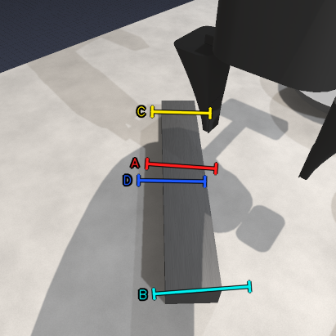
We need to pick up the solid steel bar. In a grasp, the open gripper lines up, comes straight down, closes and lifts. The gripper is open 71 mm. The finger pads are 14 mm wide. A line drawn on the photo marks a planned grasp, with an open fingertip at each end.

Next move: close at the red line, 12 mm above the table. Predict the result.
It swings in the fingers, since they grip too far from its center of mass.
